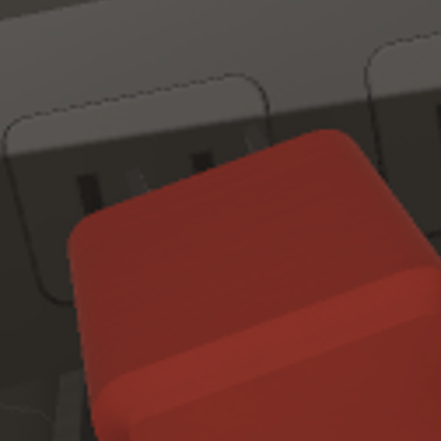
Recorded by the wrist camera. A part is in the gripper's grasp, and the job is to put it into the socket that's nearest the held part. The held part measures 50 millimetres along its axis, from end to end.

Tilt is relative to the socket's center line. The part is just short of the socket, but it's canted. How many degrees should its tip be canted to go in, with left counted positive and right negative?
-5°

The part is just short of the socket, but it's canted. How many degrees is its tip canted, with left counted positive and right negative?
+5°

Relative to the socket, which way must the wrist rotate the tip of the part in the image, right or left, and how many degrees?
Right, 5 degrees

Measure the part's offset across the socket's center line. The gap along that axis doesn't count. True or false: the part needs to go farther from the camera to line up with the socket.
True

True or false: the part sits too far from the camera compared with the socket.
False

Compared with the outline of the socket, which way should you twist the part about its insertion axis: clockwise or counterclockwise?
Twist it clockwise.

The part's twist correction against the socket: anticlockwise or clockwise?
The twist correction is clockwise.

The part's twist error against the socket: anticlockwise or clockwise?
The twist error is anticlockwise.

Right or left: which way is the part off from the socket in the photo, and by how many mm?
Right, 5.5 mm

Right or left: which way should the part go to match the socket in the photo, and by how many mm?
Left, 5.5 mm

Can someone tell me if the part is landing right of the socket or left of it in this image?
It's landing right of it.
